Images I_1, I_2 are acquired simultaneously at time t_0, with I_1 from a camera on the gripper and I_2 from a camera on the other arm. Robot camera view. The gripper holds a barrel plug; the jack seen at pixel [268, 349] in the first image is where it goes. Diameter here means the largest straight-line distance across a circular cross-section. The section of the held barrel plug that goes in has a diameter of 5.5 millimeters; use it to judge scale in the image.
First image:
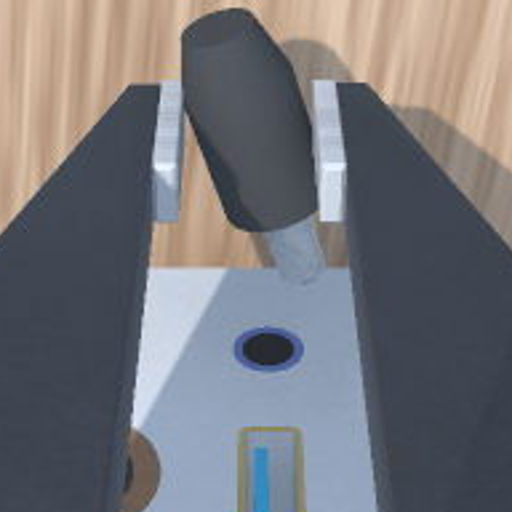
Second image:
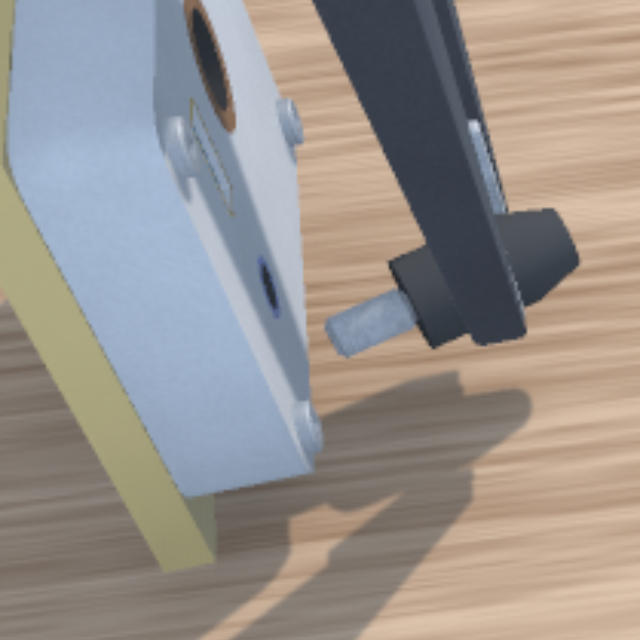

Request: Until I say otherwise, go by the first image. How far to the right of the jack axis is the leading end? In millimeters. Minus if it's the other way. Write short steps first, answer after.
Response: Leading end at [304, 273], jack at [268, 349]
Gap along the axis ≈ 5.6 mm
Pushed straight in, it lands at [303, 312]
Its miss has a component of 35.1 px right
Scale that way ≈ 8.68 px/mm
Offset = 35.1 / 8.68 = 4.0 mm
Answer: 4.0
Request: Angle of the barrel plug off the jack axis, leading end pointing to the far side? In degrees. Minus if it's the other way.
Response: 3
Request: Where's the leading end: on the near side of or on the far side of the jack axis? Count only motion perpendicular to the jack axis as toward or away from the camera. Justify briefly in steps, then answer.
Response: The first image: leading end at [304, 273], jack at [268, 349]
The second image: leading end at [331, 340], jack at [268, 286]
Let g be the gap along the axis, d the offset away from the first image's camera, and s the offset to the right in the first image
s ≈ 4.0 mm
In the first image it looks 8.7 mm out along the axis: 0.79 g + 0.62 d - 0.01 s = 8.7
In the second image it looks 8.1 mm across the axis (down is positive): 0.81 d + 0.59 s = 8.1
Solving: g = 5.5 mm, d = 7.1 mm
Answer: far side
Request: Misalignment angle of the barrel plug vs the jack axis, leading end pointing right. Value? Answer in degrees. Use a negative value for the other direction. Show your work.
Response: Leading end at [304, 273]
30 mm back along its center line: [226, 54]
If it were straight, that would be at [309, 37]
The difference has a component of 82.9 px left
At about 9.52 px/mm, that's 82.9 / 9.52 = 8.7 mm
Its back end leans asin(8.7 / 30) = 17° that way, so its leading end points right
Answer: 17
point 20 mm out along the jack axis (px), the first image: [269, 198]
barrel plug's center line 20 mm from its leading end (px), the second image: [474, 277]
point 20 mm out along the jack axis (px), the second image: [426, 255]
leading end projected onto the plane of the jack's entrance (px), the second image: [287, 349]
